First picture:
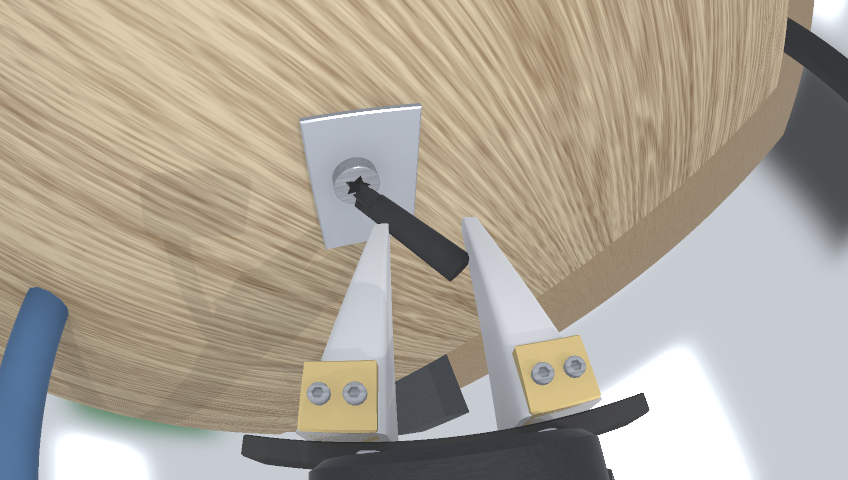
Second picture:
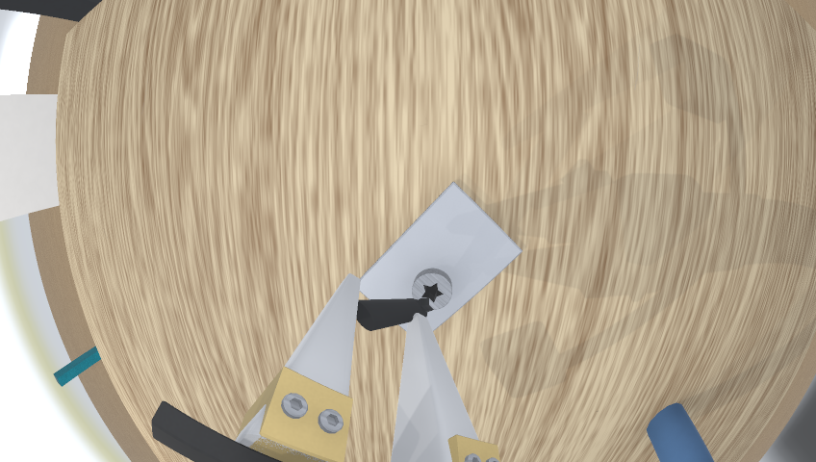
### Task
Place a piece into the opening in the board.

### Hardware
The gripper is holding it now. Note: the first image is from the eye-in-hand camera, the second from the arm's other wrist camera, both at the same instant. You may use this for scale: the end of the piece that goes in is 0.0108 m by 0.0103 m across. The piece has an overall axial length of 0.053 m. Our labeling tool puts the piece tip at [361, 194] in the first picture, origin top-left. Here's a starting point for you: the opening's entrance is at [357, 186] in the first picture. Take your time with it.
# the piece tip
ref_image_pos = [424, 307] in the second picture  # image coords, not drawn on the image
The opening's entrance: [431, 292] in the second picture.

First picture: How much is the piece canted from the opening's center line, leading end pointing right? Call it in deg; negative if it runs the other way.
-30
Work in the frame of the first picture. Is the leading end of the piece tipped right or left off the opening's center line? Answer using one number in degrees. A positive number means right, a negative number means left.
-30
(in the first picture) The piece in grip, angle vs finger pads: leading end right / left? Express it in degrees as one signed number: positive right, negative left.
-43
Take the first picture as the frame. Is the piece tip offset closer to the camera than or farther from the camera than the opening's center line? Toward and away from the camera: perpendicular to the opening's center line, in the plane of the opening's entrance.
closer
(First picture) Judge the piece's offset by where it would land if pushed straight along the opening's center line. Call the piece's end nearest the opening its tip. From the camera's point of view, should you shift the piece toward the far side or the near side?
The far side
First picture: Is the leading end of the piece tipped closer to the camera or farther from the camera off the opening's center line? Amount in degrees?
closer, 7°
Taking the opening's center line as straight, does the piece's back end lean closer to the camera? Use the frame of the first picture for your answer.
no
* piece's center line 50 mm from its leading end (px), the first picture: [454, 263]
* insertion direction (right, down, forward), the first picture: [-0.31, -0.72, 0.62]
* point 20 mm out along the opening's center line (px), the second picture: [429, 310]
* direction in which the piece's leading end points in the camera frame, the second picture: [0.46, 0.16, 0.87]
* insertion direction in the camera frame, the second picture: [0.13, -0.23, 0.96]
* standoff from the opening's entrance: 11.6 mm
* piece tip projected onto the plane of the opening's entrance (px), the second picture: [425, 297]
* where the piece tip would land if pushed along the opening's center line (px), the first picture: [357, 178]
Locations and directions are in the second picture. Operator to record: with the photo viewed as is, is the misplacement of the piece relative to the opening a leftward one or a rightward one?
Leftward
